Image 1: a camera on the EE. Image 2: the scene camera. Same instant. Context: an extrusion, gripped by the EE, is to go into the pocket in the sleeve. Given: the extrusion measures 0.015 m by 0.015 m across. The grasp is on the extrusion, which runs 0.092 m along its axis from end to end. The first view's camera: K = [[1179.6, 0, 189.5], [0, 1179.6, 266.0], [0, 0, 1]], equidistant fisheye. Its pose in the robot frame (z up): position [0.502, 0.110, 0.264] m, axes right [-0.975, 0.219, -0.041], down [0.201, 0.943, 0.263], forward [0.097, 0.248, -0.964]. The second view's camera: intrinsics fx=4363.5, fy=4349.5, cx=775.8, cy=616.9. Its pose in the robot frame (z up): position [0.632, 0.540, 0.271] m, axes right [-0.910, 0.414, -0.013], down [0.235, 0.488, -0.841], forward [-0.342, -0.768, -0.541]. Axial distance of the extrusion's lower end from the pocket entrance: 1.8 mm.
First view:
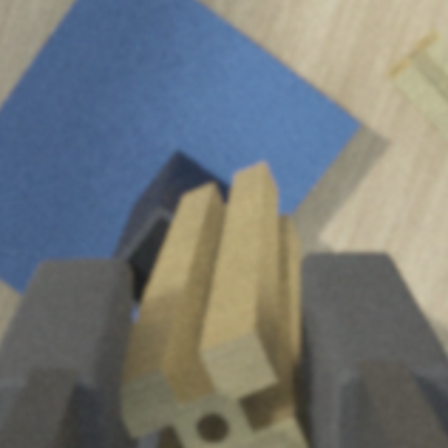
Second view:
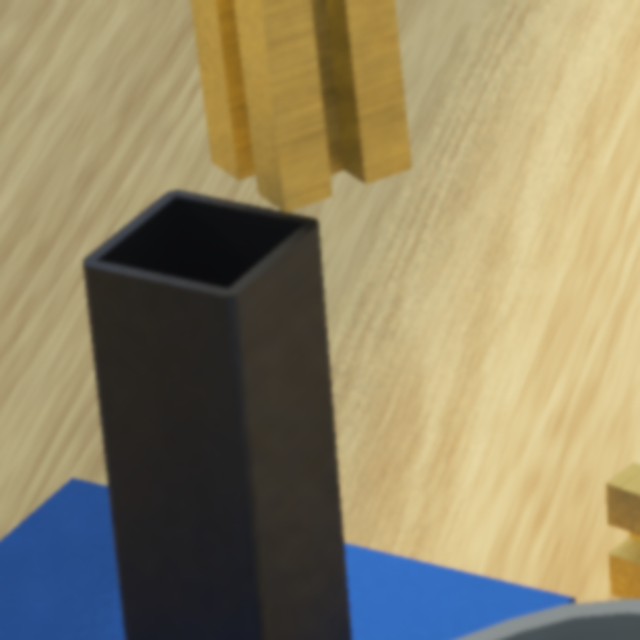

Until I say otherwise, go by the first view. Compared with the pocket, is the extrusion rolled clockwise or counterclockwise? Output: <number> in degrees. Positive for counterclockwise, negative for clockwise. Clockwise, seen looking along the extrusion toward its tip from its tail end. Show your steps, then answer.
Across its tip, its midline runs from (202, 235) to (282, 201)
Matched to the pocket, that would run from (215, 252) to (268, 183)
So it's rolled about 29° clockwise
Answer: -29
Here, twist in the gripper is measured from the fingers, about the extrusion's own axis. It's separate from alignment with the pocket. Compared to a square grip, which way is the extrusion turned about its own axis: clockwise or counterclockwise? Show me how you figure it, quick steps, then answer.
Across its tip, its midline runs from (202, 235) to (282, 201)
Square in the fingers, that would run from (198, 218) to (286, 217)
So it's rolled about 22° counterclockwise
Answer: Counterclockwise
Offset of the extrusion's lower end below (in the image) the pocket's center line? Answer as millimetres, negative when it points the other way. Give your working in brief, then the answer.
Tip at (242, 218), pocket at (170, 275)
Gap along the axis ≈ 1.8 mm
Pushed straight in, it lands at (242, 215)
Its miss has a component of 60.1 px up in the image
Scale that way ≈ 5.61 px/mm
Offset = 60.1 / 5.61 = 10.7 mm
Answer: -10.7
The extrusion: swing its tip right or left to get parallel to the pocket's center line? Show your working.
Tip at (242, 218)
50 mm back along its center line: (230, 302)
If it were straight, that would be at (242, 304)
The difference has a component of 12.2 px left
At about 7.75 px/mm, that's 12.2 / 7.75 = 1.6 mm
Its tail end leans asin(1.6 / 50) = 2° that way, so its tip points right
Answer: Left
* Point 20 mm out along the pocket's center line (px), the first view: (162, 309)
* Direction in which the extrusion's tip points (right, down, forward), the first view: [0.07, -0.26, 0.96]
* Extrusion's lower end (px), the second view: (311, 165)
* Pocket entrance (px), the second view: (201, 241)
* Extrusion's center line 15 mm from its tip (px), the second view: (296, 32)
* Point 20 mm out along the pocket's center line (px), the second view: (184, 60)
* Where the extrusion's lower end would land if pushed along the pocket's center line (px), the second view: (312, 181)
